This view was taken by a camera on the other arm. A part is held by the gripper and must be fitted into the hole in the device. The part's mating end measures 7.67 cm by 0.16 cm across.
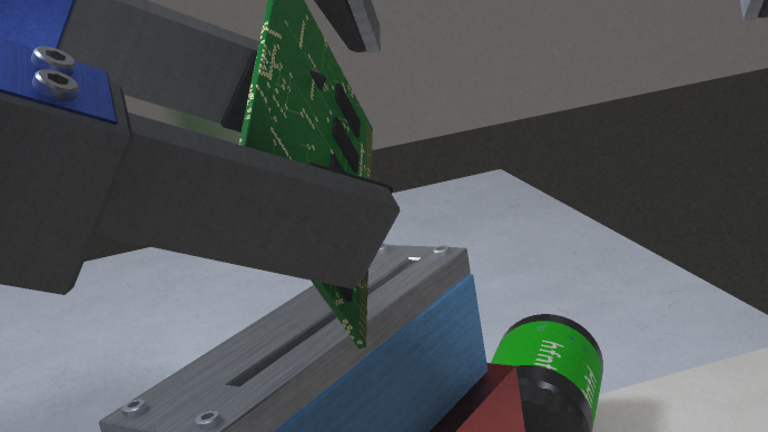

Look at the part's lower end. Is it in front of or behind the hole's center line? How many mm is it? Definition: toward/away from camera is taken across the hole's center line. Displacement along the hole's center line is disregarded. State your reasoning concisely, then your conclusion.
Bottom at (367, 225), hole at (336, 312)
Gap along the axis ≈ 24.3 mm
Pushed straight in, it lands at (384, 316)
Its miss has a component of 14.0 px toward the viewer
Scale that way ≈ 1.45 px/mm
Offset = 14.0 / 1.45 = 9.7 mm
Answer: In front, 9.7 mm

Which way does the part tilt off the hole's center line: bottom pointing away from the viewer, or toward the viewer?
Away

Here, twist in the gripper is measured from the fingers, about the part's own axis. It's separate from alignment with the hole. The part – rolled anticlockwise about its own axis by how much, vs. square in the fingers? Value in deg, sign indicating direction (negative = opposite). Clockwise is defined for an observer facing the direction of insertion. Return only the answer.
-20

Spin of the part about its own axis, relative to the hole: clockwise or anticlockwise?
Anticlockwise

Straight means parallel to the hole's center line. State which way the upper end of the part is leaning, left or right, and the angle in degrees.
Left, 16 degrees
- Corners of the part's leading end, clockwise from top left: (367, 134), (372, 132), (366, 341), (359, 343)
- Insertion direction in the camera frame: [0.14, 0.94, 0.32]
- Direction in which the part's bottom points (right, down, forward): [0.31, 0.67, 0.68]
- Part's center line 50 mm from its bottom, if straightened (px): (327, 16)
